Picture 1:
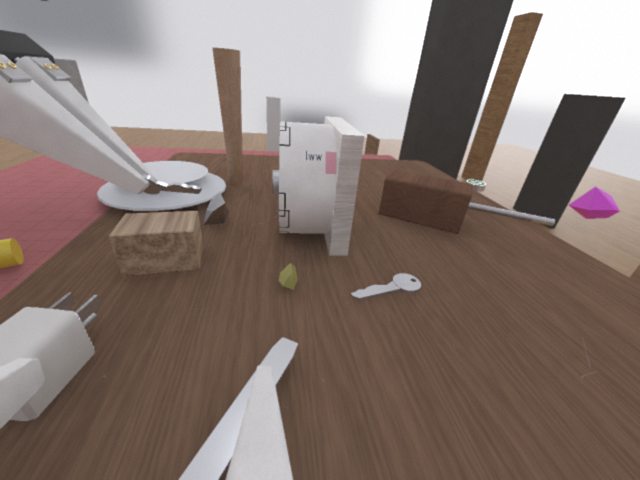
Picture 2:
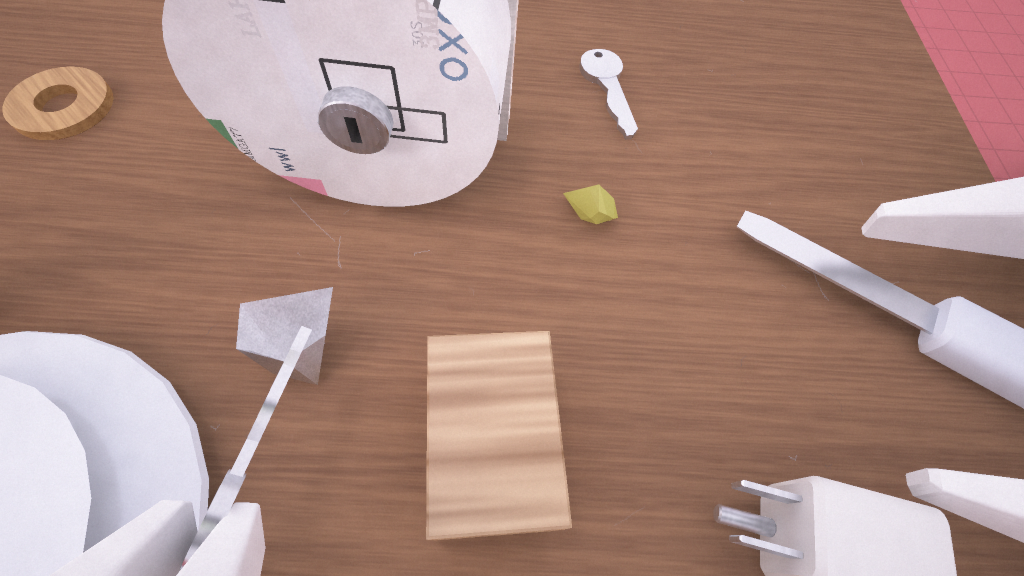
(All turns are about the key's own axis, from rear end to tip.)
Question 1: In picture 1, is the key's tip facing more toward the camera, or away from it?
Toward

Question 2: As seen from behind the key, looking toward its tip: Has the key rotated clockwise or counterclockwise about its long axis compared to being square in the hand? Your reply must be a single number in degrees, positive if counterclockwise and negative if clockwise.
-24
